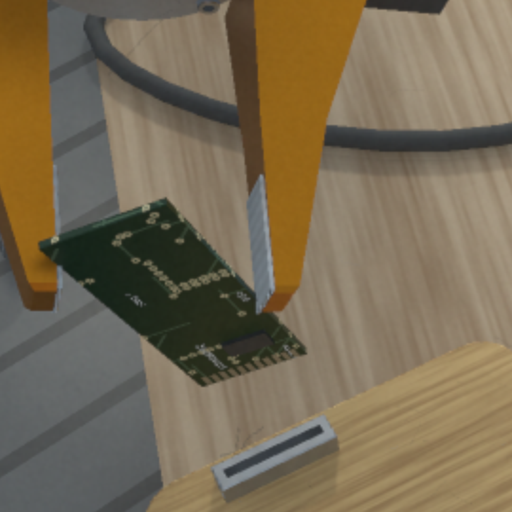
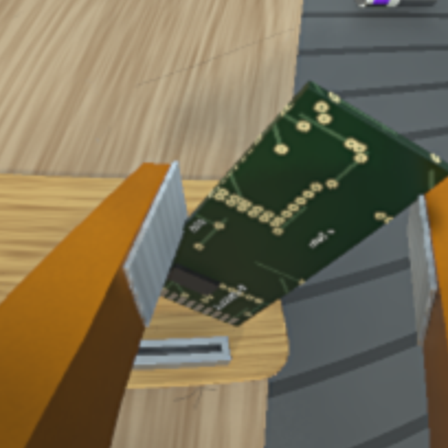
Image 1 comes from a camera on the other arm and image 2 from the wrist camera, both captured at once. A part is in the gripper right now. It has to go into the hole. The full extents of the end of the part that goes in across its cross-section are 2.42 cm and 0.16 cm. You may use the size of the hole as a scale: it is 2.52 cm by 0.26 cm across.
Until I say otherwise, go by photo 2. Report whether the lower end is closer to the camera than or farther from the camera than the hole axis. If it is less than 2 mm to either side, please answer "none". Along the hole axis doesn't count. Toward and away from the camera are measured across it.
none
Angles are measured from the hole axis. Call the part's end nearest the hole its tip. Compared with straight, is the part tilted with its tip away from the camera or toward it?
It's tilted with its tip toward the camera.
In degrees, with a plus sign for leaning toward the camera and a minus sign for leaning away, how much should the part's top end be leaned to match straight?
+6°
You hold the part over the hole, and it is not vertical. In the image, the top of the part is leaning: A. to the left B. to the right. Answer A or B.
B
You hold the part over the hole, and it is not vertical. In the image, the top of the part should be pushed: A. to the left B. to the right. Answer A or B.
A
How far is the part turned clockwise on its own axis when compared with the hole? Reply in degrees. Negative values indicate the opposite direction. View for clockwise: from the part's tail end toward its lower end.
+19
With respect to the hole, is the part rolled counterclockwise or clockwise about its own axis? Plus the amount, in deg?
clockwise, 19 degrees
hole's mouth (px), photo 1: (274, 450)
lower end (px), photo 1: (254, 367)
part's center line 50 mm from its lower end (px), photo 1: (139, 259)
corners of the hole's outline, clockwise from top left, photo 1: (222, 469), (319, 424), (324, 432), (227, 478)
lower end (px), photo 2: (187, 304)
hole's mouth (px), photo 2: (176, 350)
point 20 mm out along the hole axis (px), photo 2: (181, 328)
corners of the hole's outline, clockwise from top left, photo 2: (129, 347), (221, 343), (222, 352), (130, 356)
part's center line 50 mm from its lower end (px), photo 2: (326, 183)
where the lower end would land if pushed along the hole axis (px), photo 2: (176, 349)
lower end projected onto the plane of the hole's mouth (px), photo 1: (274, 451)
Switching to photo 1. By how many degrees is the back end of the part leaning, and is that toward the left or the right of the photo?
18°, toward the left.
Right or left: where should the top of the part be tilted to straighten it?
right
